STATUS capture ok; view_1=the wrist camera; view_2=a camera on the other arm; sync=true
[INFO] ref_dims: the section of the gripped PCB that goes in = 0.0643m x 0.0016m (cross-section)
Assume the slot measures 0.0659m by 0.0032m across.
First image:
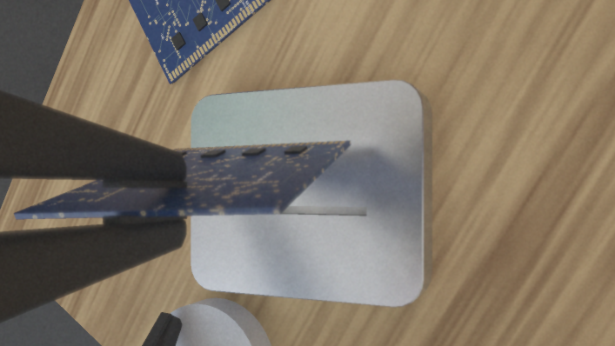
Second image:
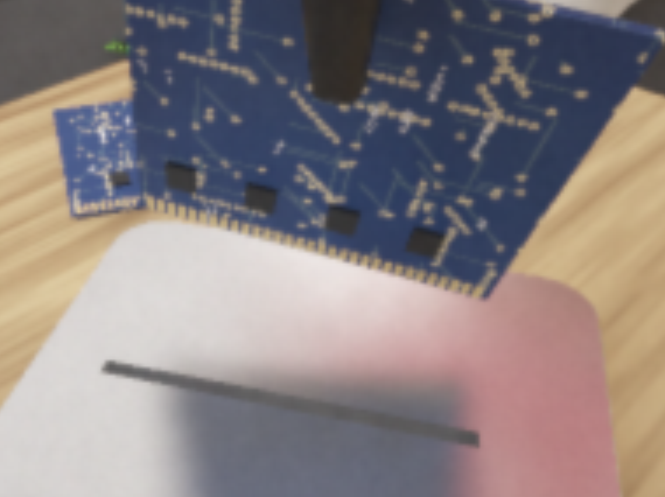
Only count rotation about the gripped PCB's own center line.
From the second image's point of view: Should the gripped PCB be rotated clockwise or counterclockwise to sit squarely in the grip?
Clockwise
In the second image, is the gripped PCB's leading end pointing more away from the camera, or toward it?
Away
